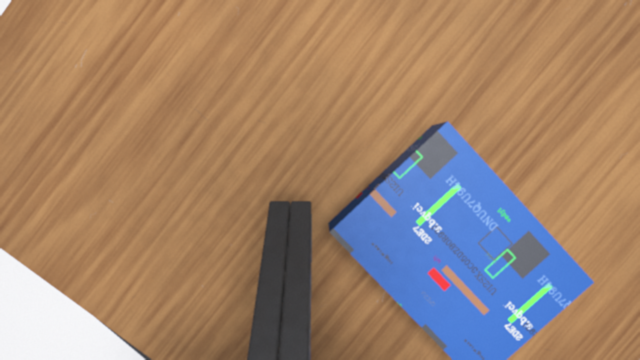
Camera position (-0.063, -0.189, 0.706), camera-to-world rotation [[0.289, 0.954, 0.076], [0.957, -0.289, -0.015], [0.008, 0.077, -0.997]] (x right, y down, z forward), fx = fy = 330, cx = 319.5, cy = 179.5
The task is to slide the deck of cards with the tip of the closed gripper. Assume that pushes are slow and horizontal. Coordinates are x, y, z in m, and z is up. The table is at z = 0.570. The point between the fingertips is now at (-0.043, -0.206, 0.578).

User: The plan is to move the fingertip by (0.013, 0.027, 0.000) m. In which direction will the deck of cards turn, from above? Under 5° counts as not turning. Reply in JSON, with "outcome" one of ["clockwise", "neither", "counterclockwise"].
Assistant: {"outcome": "neither"}
